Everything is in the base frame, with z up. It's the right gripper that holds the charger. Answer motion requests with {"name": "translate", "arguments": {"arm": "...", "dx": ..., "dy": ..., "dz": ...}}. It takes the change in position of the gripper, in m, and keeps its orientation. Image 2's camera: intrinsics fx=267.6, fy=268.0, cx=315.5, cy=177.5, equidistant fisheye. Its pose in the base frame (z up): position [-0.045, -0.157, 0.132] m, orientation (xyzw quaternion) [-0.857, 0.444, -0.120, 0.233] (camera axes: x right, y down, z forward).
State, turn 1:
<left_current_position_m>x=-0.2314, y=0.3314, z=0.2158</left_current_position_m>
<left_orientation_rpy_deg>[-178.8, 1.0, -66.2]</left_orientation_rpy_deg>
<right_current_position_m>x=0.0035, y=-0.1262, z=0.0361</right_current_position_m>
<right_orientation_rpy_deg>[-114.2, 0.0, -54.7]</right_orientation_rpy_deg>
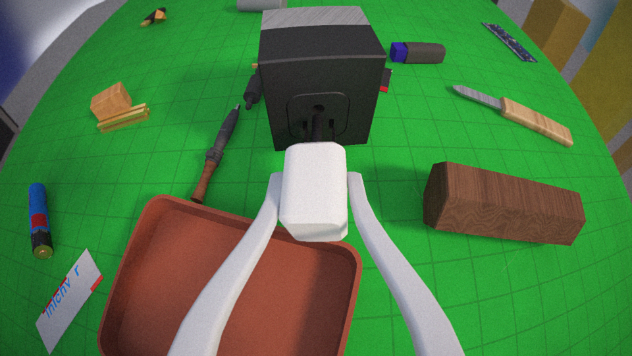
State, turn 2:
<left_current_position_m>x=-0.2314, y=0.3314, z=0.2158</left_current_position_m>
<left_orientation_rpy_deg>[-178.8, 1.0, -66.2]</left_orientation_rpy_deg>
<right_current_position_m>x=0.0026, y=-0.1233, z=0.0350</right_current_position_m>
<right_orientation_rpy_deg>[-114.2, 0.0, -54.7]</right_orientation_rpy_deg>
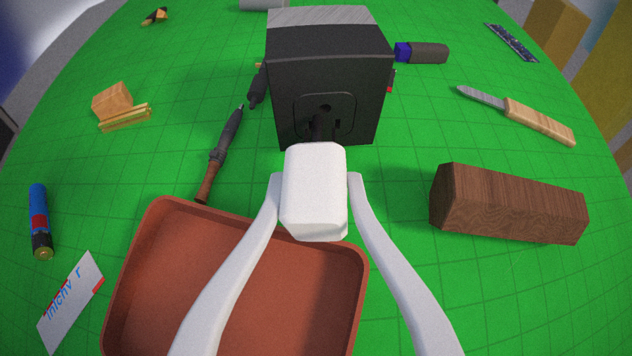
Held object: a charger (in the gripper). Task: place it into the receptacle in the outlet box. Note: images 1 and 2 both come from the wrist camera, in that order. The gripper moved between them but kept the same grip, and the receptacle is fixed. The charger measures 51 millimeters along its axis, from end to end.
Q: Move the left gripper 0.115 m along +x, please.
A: {"name": "translate", "arguments": {"arm": "left", "dx": 0.1150, "dy": 0.0000, "dz": 0.0000}}
